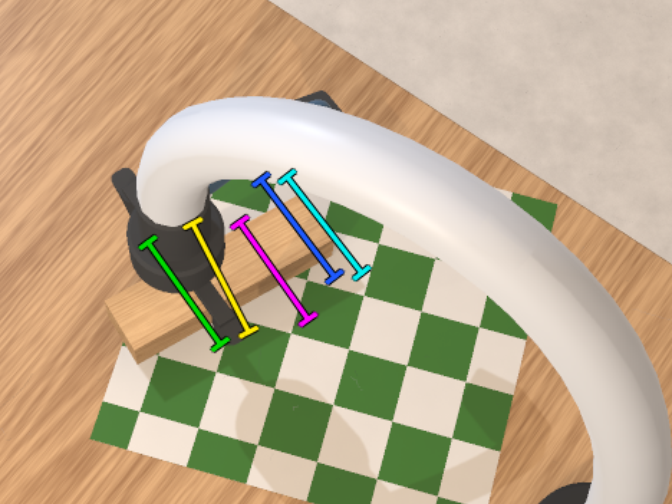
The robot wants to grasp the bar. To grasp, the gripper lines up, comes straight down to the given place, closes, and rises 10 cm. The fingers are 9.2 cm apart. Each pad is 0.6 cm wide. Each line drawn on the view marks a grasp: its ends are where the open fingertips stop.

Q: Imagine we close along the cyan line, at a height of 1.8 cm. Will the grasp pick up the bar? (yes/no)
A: no
